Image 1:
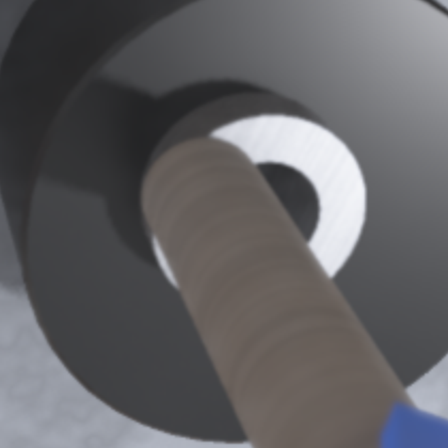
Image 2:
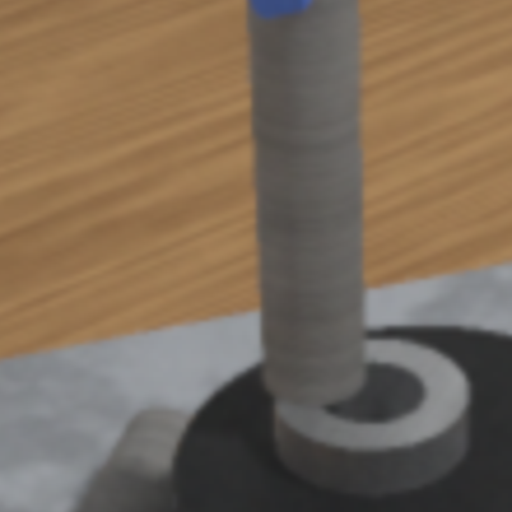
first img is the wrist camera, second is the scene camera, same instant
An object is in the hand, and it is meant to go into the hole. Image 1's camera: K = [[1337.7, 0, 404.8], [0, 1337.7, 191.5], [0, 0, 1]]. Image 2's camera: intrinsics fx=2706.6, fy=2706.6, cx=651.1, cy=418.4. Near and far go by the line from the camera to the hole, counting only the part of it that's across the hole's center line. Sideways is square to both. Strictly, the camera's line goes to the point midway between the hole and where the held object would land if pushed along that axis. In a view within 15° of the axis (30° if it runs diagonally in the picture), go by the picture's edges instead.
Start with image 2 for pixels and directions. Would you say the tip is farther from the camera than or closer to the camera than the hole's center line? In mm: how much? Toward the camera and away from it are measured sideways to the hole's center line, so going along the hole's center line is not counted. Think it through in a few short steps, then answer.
Image 2: tip at (314, 376), hole at (371, 392)
Image 1: tip at (201, 192), hole at (261, 217)
Let g be the gap along the axis, d the offset away from image 2's camera, and s the offset to the right in image 2
s ≈ -9.1 mm
In image 2 it looks 2.8 mm out along the axis: 0.82 g + 0.57 d + 0.01 s = 2.8
In image 1 it looks -7.4 mm out along the axis: 0.52 g - 0.73 d + 0.46 s = -7.4
Solving: g = 0.3 mm, d = 4.6 mm
So: 4.6 mm farther
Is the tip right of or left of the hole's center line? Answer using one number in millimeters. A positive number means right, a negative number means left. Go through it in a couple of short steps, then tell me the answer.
Tip at (314, 376), hole at (371, 392)
Gap along the axis ≈ 0.2 mm
Pushed straight in, it lands at (314, 377)
Its miss has a component of 56.4 px left
Scale that way ≈ 6.17 px/mm
Offset = 56.4 / 6.17 = 9.1 mm
So: -9.1
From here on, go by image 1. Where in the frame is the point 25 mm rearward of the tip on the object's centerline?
(249, 278)
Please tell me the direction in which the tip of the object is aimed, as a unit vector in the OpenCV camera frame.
[-0.37, -0.42, 0.83]
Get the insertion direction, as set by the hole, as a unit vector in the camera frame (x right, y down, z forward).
[-0.36, -0.42, 0.83]
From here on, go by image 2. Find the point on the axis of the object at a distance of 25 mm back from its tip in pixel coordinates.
(310, 246)
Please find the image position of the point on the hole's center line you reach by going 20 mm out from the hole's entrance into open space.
(369, 288)
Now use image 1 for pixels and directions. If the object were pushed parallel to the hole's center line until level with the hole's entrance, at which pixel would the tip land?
(201, 192)
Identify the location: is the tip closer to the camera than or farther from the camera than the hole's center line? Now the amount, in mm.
8.7 mm closer
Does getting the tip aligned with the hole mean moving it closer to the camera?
no
